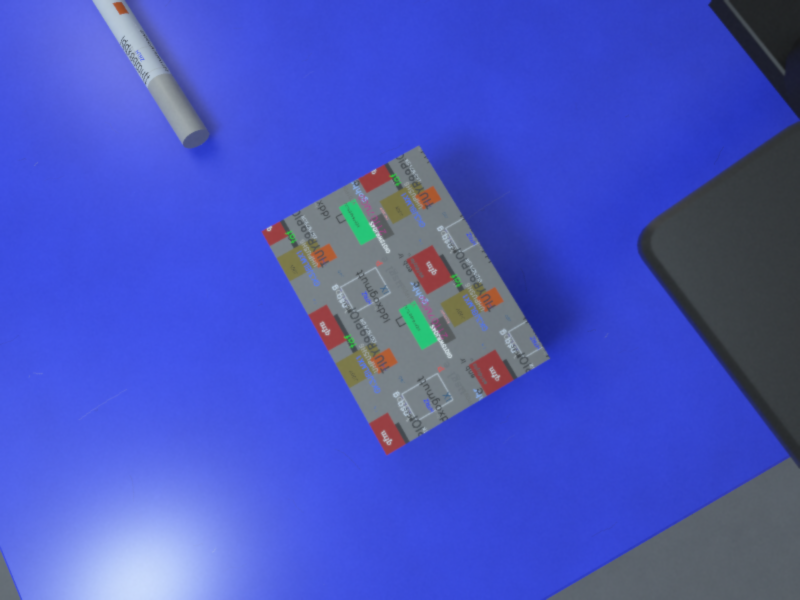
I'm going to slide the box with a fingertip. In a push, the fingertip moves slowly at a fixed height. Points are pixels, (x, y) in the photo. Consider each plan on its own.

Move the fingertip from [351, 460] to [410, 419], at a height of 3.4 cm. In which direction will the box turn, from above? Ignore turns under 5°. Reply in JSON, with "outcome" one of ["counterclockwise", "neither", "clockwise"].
{"outcome": "counterclockwise"}

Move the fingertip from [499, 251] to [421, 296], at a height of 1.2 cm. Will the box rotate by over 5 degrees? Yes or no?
No

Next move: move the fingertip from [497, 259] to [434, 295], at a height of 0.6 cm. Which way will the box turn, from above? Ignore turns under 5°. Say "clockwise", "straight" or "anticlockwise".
straight

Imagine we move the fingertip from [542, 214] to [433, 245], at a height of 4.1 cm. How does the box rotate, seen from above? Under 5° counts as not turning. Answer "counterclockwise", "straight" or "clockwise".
counterclockwise

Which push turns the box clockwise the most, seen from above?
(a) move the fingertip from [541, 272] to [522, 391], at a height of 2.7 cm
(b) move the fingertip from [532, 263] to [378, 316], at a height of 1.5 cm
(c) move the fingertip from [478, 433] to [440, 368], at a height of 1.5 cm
(a)
